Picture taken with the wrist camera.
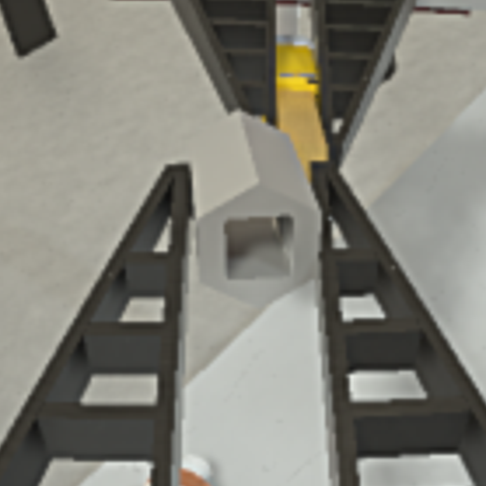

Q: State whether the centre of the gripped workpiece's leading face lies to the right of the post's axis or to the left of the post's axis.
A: left

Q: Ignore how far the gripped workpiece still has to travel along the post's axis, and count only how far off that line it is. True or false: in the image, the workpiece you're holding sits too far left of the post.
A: True

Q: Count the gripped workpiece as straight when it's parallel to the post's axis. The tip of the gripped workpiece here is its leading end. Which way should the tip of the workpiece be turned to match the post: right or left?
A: Right

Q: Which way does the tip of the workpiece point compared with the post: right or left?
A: Left

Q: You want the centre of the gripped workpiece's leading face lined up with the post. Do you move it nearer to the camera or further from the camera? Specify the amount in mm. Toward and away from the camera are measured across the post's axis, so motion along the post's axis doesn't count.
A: 8.9 mm further

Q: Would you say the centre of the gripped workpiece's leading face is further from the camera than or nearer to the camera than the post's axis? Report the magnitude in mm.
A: 8.9 mm nearer
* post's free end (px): x=302, y=166
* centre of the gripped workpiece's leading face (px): x=239, y=163
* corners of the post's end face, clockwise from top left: x=279, y=143, x=327, y=144, x=324, y=188, x=277, y=187
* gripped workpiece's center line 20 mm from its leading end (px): x=250, y=209
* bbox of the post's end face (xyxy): [277, 143, 327, 188]
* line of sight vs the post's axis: 22 degrees
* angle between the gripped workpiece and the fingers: 20 degrees
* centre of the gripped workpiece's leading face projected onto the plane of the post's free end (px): x=239, y=129
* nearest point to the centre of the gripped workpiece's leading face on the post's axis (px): x=308, y=203
